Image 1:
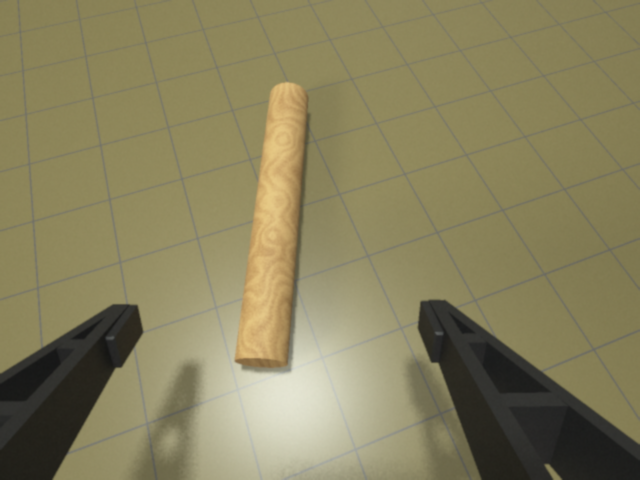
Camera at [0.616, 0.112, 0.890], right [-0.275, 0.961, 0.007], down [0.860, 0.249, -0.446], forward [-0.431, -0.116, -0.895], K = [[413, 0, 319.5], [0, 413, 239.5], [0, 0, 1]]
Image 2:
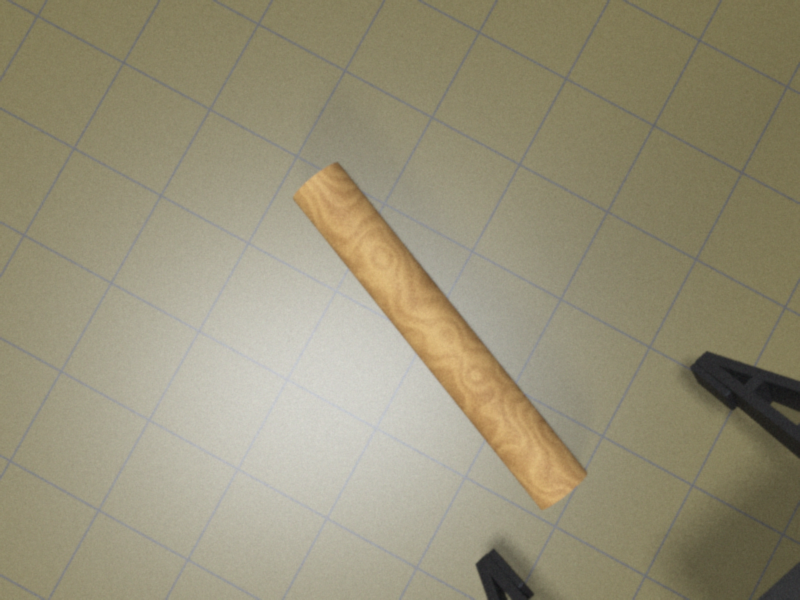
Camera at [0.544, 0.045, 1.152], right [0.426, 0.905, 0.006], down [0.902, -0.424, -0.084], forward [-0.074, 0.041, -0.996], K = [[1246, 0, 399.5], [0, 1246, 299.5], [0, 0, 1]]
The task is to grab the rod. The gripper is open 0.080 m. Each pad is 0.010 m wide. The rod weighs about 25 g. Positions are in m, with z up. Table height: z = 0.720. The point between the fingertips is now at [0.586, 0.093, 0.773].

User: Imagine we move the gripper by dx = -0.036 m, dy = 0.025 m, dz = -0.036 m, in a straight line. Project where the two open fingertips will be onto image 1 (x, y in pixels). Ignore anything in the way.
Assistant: [275, 274] and [476, 271]

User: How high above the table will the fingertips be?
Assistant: 0.017 m

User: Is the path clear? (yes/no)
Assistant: no
